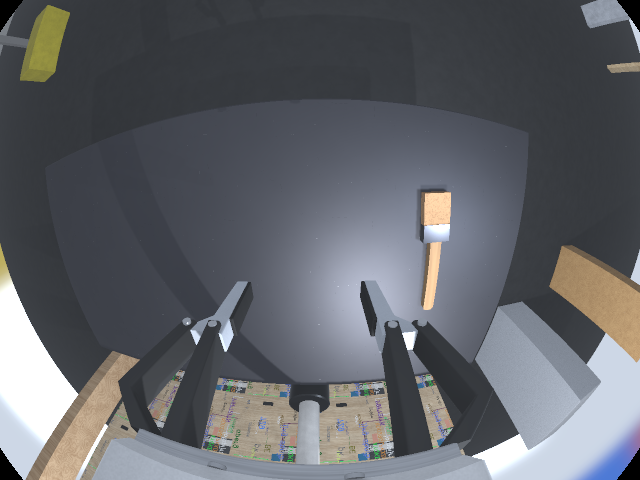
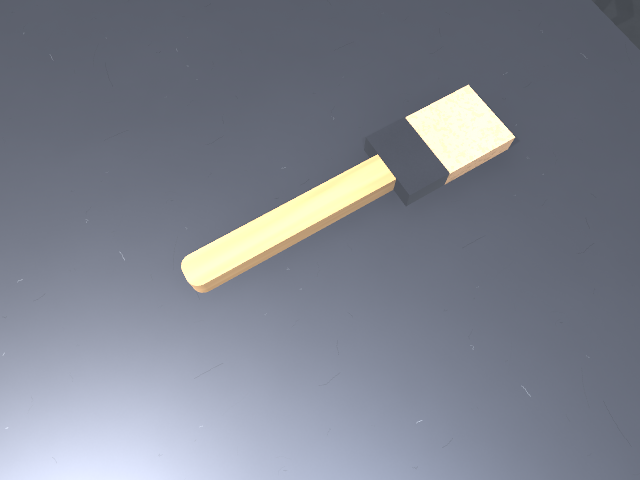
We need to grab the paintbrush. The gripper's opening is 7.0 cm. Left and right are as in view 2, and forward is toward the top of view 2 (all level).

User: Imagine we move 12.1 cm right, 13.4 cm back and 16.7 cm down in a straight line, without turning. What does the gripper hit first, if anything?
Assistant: Nothing
